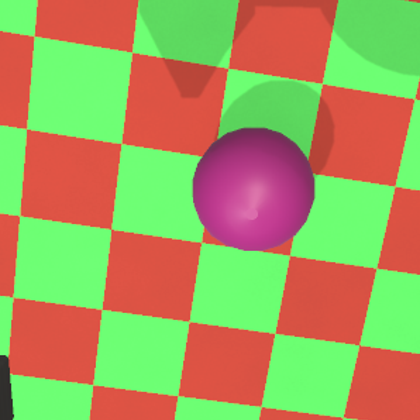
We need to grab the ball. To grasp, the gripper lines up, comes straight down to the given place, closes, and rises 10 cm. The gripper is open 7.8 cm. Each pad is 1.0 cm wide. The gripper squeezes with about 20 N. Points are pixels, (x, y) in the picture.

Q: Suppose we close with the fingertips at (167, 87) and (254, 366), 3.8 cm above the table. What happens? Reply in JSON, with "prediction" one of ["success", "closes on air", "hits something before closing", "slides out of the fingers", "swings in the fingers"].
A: {"prediction": "closes on air"}
